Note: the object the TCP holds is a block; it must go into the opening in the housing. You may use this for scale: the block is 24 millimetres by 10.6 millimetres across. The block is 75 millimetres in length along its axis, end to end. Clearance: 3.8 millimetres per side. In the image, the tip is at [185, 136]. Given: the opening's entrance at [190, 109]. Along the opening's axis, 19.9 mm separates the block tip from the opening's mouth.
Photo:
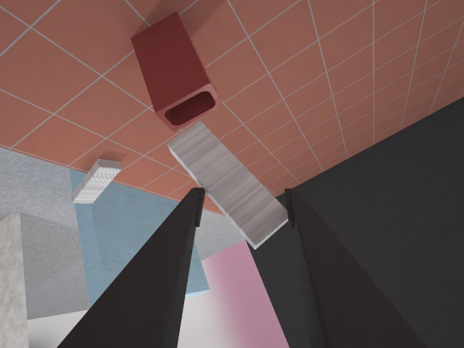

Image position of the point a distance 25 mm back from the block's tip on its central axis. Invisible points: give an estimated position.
[211, 165]
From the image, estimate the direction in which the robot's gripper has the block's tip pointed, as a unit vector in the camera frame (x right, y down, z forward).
[-0.64, -0.69, 0.34]
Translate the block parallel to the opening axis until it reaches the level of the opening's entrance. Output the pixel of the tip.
[175, 111]
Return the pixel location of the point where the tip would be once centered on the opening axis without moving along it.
[200, 134]
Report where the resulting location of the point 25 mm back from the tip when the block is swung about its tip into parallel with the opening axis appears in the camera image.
[198, 171]
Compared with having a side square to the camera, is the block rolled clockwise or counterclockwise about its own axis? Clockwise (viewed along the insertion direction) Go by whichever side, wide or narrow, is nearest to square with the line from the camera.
clockwise
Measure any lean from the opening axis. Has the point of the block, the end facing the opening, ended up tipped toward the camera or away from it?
Toward the camera
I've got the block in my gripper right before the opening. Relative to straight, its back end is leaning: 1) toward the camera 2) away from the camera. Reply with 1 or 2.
2
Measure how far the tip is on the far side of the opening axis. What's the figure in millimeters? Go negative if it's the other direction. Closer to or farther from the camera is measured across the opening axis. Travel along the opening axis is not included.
-3.3
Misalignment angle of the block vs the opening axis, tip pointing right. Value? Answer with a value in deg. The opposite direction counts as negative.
-19
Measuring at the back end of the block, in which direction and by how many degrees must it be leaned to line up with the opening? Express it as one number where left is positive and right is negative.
+19°
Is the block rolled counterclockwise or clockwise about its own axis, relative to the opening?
clockwise
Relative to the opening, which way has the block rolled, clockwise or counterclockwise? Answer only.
clockwise
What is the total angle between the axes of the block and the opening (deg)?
19
